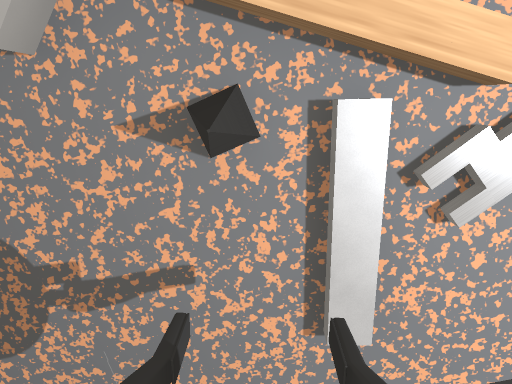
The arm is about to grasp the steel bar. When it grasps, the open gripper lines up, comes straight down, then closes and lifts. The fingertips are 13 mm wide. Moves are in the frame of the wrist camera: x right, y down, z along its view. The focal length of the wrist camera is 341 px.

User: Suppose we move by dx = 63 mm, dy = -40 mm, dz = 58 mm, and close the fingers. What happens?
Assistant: It's held firmly, and lifts cleanly.

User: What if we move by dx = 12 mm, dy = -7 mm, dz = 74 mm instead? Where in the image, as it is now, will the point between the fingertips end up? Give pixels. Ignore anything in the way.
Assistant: [276, 274]

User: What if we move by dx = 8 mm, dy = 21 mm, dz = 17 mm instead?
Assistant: [275, 354]

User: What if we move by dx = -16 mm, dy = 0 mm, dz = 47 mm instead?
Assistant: [231, 295]

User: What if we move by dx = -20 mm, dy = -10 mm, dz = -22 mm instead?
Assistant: [209, 324]
